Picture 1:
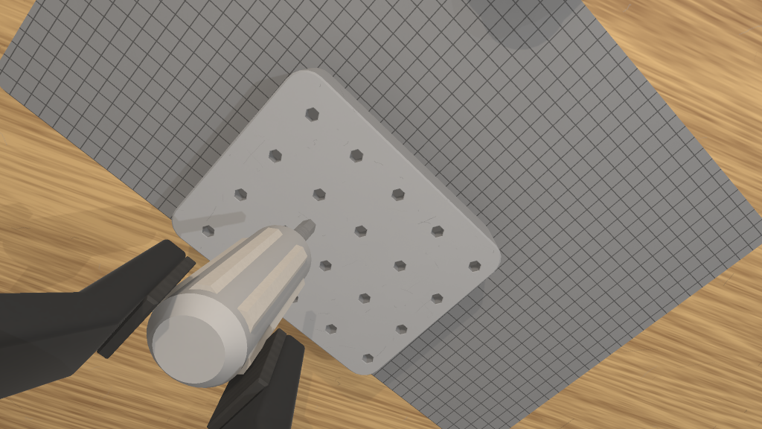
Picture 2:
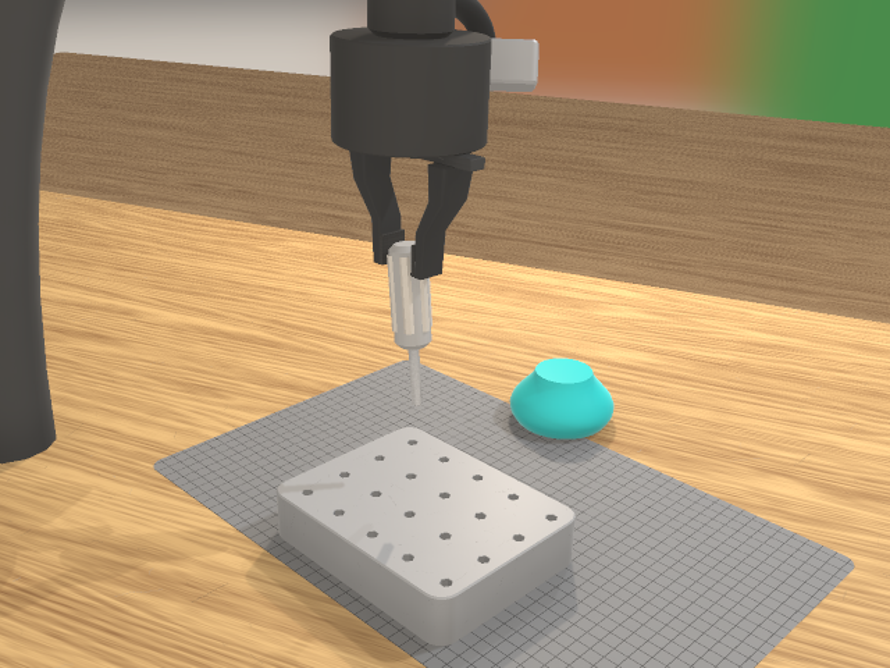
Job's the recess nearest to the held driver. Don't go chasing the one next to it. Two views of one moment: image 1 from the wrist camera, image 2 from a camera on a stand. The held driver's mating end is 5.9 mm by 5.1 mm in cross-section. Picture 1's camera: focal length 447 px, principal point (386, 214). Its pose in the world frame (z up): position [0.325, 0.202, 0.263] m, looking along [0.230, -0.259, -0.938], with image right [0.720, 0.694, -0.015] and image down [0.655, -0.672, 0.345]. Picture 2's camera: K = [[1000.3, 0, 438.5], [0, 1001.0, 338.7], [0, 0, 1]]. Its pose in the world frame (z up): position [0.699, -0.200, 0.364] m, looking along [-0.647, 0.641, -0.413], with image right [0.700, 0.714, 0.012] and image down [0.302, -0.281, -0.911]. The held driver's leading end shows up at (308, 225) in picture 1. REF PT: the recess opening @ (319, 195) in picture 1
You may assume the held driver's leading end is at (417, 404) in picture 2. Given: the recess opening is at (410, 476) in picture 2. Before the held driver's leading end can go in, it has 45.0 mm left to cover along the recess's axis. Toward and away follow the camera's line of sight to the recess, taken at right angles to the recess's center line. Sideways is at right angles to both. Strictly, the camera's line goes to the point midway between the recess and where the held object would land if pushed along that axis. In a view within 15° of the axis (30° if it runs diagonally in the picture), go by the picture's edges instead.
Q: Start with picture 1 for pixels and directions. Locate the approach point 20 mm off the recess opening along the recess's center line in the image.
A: (311, 209)

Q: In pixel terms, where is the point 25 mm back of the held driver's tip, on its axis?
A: (289, 245)

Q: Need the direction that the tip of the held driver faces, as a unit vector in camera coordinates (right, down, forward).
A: [0.08, -0.23, 0.97]

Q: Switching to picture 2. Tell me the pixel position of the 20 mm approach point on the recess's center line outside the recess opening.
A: (410, 445)

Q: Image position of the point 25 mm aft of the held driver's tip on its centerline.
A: (414, 361)

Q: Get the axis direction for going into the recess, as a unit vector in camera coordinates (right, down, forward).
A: [-0.01, 0.91, 0.41]

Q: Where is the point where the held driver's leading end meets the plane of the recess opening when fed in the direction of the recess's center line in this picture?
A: (416, 474)

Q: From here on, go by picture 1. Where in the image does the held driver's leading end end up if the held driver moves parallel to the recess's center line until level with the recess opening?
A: (325, 191)

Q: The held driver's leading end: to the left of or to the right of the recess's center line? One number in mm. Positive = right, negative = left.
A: 1.9

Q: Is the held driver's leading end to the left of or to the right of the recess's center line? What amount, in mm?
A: 1.9 mm right

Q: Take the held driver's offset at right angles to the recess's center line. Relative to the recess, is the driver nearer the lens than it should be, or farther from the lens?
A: Nearer

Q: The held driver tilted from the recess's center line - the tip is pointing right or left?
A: Right

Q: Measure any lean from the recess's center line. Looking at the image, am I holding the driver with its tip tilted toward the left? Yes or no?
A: No

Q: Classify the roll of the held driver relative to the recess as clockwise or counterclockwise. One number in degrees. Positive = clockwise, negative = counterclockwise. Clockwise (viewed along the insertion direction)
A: 0

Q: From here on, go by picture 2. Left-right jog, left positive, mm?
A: 3.4 mm
